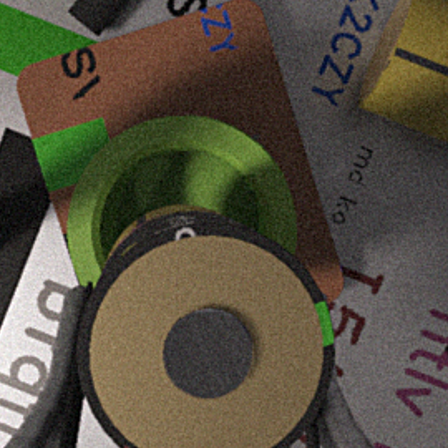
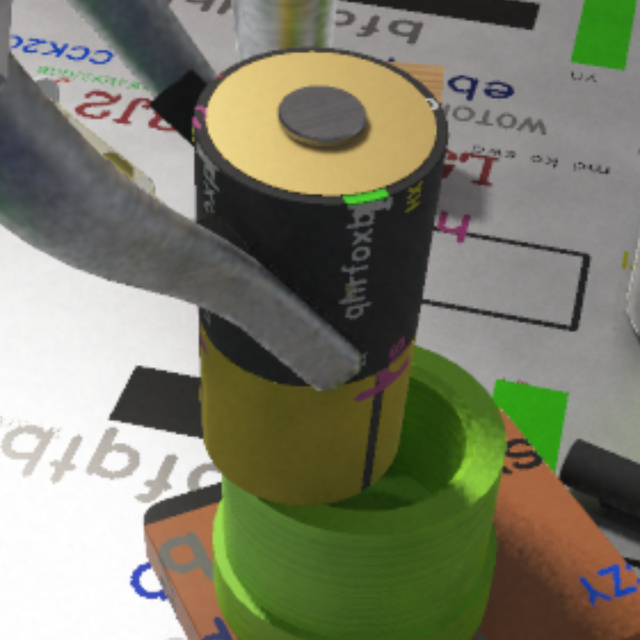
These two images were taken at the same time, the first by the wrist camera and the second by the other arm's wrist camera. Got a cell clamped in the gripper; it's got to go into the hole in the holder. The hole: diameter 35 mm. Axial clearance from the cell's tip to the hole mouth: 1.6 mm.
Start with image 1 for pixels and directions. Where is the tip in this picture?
[183, 283]
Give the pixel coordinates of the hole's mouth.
[181, 231]
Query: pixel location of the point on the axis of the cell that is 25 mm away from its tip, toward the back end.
[191, 304]
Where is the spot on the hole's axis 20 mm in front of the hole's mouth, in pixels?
[175, 240]
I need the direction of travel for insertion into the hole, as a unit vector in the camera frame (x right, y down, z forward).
[0.02, -0.04, 1.00]
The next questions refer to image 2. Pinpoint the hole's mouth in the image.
[363, 428]
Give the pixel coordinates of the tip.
[301, 428]
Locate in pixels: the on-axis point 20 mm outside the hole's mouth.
[371, 336]
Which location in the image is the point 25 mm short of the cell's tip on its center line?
[308, 320]
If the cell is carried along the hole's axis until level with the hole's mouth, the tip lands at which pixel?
[300, 435]
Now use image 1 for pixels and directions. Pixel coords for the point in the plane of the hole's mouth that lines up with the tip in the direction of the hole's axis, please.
[184, 282]
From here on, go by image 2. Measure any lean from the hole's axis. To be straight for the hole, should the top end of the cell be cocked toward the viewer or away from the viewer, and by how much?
Away from the viewer, 6°
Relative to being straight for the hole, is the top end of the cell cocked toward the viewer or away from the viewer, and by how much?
Toward the viewer, 6°
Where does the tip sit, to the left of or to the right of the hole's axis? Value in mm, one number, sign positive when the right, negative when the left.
-10.5
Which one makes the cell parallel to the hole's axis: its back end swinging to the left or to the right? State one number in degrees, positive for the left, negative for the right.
1
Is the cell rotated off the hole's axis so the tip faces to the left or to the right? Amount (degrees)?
1° left
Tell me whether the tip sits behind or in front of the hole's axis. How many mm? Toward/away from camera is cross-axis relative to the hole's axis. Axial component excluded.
2.5 mm in front
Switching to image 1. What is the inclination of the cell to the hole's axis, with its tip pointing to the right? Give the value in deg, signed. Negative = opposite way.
-6
